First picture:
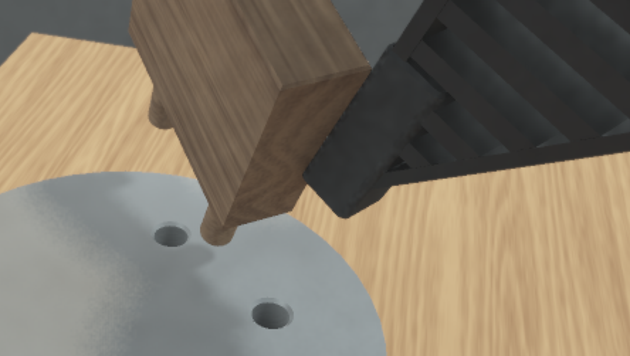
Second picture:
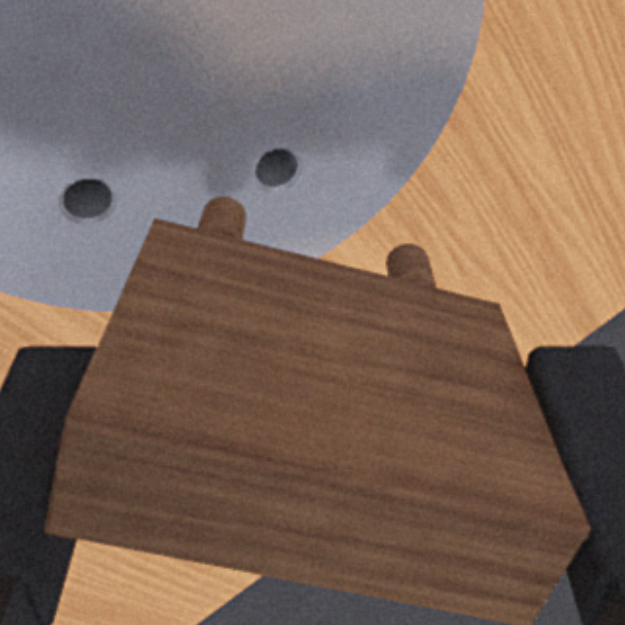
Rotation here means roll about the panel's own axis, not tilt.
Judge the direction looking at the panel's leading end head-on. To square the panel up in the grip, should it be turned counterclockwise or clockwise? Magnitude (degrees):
16 deg clockwise
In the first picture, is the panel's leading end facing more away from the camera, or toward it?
away
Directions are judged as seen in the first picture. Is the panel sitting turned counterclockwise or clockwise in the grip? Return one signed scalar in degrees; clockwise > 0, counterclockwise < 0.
16
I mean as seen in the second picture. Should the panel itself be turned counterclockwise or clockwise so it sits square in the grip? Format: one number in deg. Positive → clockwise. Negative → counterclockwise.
-16
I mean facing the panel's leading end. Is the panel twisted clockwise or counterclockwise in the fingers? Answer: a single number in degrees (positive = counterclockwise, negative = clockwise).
16
